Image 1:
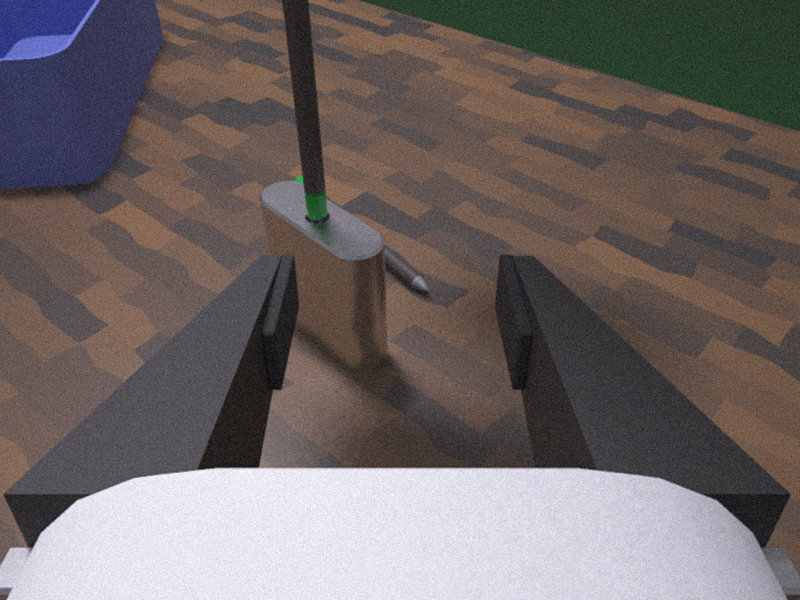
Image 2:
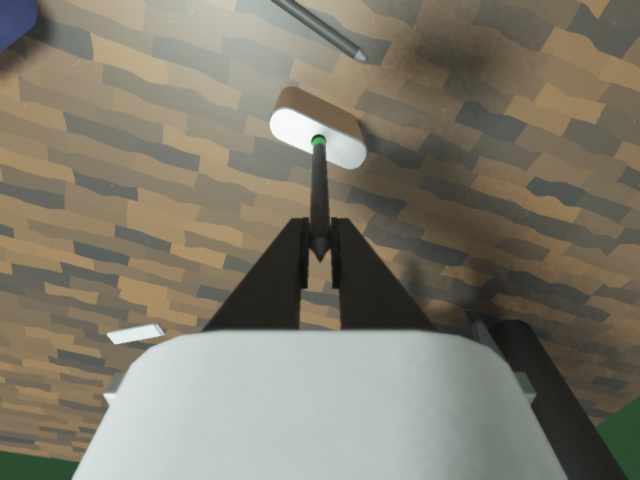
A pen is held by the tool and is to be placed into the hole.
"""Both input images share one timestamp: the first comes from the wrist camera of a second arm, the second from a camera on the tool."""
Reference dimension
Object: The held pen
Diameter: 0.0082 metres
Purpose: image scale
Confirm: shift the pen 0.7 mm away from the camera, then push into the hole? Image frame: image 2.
Not yet. That move goes the wrong way. Move the pen 0.7 mm towards the camera. Then guide it straight in.
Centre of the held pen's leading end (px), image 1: (317, 215)
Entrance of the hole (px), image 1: (317, 216)
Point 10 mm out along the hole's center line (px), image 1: (315, 195)
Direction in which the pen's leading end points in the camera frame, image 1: [0.01, 0.75, 0.67]
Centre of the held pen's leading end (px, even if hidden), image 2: (319, 143)
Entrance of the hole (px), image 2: (318, 141)
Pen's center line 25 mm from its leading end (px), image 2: (319, 157)
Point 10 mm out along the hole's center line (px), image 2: (318, 147)
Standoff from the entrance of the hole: 1.1 mm
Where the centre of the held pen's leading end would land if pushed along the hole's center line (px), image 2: (319, 142)
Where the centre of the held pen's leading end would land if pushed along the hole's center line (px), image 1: (317, 217)
